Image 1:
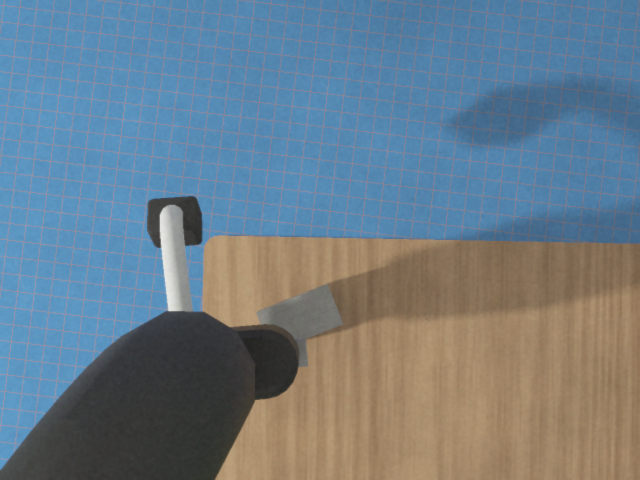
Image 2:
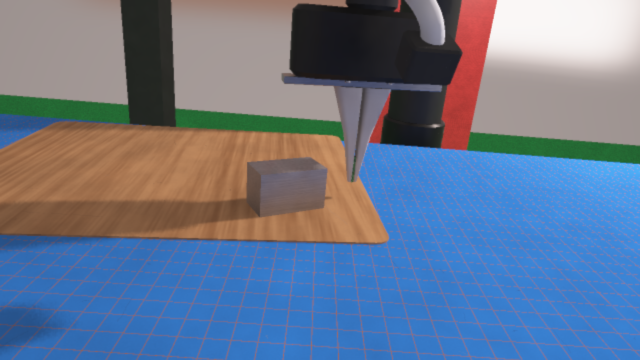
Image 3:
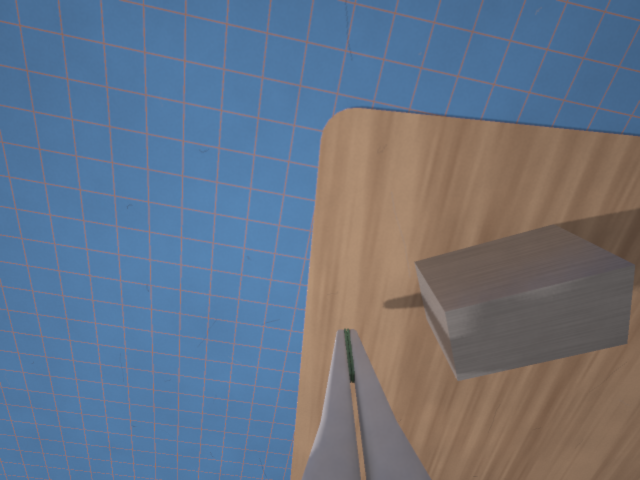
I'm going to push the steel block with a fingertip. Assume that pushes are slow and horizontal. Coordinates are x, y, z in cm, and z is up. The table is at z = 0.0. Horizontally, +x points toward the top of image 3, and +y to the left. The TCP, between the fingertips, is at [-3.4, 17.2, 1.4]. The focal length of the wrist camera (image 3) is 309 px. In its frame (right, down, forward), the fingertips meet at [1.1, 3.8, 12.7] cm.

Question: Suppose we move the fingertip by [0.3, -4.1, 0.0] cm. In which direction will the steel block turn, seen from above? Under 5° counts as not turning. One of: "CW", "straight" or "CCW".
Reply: CCW

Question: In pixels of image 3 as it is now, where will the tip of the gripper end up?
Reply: [448, 325]

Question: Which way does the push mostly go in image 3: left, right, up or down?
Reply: right

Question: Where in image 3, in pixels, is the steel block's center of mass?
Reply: [508, 298]
